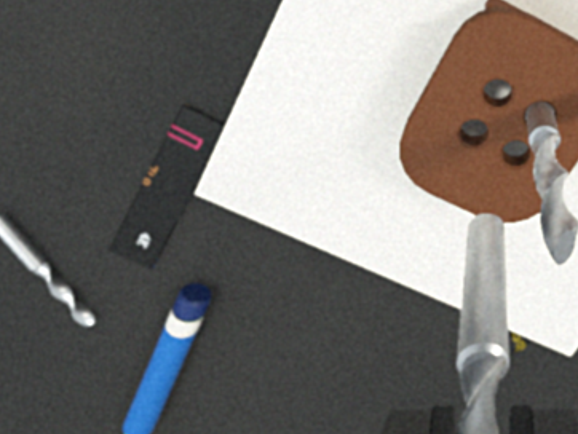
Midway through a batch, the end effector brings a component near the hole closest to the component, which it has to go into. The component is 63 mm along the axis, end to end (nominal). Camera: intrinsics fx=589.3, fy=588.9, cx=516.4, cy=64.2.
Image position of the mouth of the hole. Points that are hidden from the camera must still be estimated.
(474, 133)
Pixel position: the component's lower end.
(486, 227)
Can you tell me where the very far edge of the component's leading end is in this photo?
(485, 240)
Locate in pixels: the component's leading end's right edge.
(501, 228)
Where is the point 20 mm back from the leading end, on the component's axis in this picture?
(484, 316)
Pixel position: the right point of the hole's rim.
(488, 134)
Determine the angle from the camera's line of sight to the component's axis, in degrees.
34
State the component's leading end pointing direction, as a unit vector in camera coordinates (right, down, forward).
[-0.04, -0.32, 0.95]
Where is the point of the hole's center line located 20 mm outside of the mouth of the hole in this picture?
(470, 179)
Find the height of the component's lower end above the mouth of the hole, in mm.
36.0
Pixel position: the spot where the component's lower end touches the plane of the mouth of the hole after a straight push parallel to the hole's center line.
(488, 133)
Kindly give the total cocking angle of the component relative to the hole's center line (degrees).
0
